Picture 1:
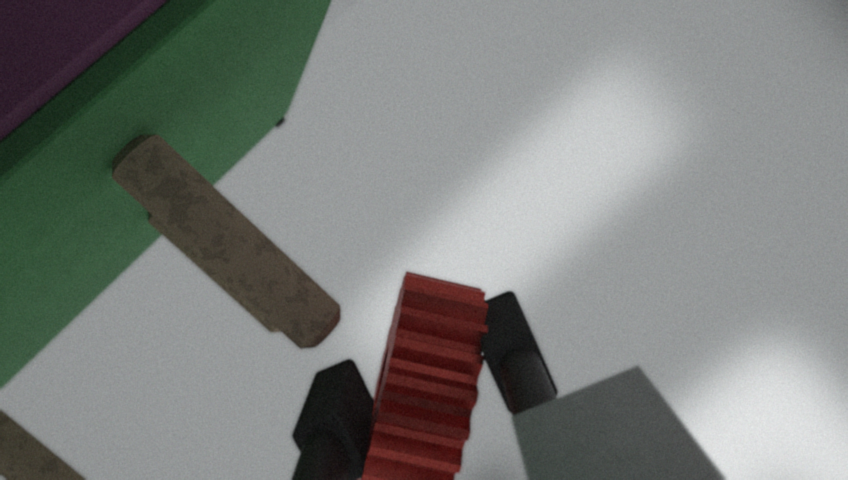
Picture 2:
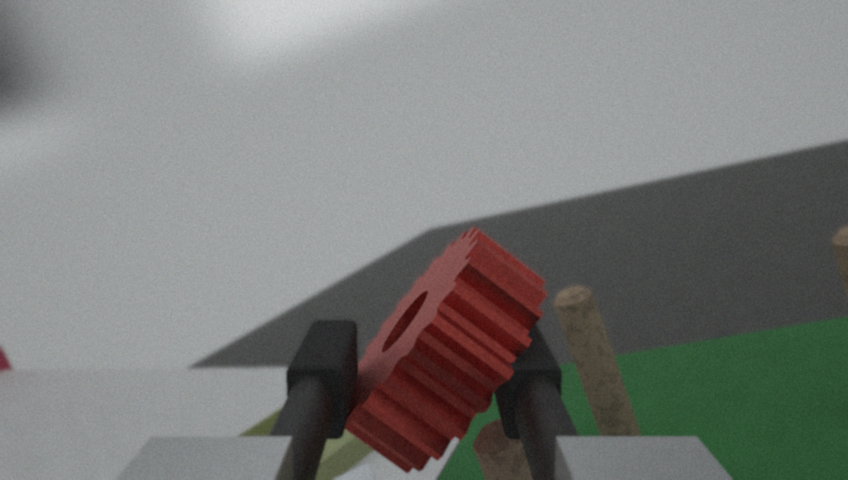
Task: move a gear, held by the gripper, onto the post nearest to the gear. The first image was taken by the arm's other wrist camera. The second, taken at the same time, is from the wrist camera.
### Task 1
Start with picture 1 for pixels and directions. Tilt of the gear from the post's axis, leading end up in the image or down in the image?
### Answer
down

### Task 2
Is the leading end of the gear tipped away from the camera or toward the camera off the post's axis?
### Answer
away

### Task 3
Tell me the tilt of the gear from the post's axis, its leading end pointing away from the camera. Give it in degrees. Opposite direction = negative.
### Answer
12
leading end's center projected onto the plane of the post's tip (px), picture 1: [328, 333]
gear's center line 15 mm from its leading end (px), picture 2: [409, 325]
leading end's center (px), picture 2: [469, 369]
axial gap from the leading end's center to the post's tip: 14.6 mm
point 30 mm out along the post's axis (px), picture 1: [430, 428]
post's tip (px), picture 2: [497, 428]
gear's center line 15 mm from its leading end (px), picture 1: [451, 396]
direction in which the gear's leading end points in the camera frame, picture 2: [0.79, 0.60, 0.11]
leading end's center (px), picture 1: [380, 380]
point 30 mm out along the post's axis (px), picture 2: [446, 295]

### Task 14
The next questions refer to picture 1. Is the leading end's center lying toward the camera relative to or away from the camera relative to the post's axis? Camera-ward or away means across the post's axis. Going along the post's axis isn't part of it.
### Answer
toward

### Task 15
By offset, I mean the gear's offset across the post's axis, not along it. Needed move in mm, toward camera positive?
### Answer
-1.7 mm
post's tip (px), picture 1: [327, 333]
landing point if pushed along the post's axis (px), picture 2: [494, 433]
